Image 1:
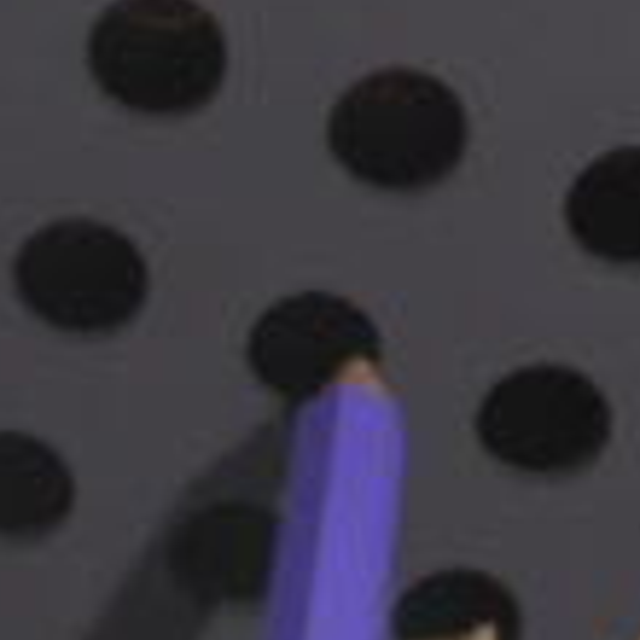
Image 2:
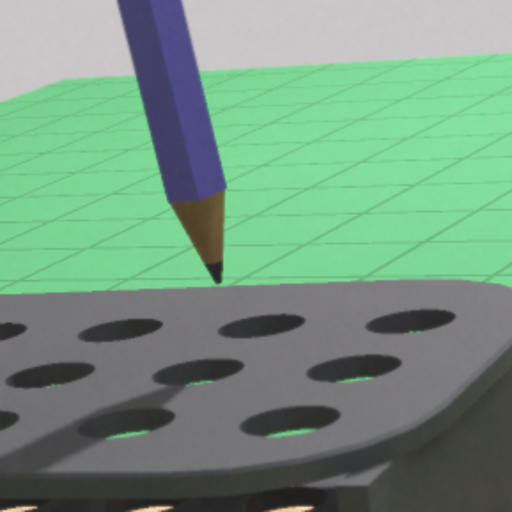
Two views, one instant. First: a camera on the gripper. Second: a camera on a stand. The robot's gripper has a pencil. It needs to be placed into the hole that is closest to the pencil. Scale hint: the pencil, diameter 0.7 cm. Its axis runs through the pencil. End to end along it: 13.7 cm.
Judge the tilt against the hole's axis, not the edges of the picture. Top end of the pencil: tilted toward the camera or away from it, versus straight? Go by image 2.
Toward
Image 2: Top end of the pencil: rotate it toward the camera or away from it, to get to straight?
Away
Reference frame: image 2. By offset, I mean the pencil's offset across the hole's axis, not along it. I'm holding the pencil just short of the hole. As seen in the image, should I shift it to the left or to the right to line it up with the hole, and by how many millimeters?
To the left, 3.4 mm
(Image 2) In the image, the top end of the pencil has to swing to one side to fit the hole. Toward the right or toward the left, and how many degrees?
Toward the right, 5.6°
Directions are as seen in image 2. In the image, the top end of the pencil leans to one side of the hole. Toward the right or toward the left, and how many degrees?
Toward the left, 5.6°
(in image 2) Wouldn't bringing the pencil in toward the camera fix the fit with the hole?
Yes
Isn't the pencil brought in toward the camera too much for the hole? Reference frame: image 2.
No
